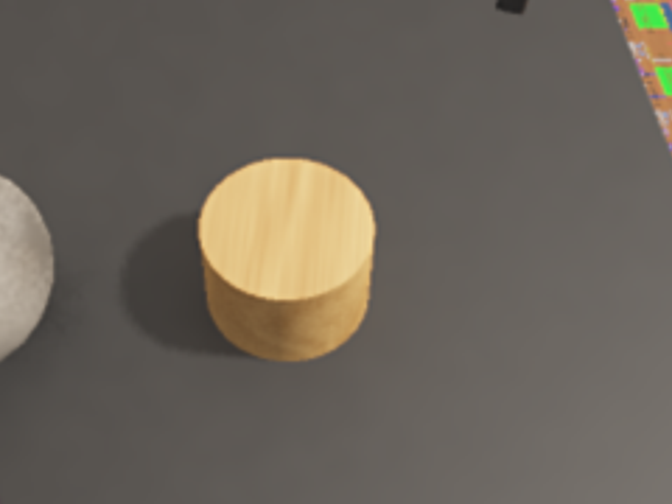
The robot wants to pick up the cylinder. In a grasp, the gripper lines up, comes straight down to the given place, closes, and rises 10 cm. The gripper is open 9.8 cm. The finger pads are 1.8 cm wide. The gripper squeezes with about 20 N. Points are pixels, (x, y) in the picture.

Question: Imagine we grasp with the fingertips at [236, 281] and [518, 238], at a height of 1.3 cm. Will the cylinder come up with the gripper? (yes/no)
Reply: no
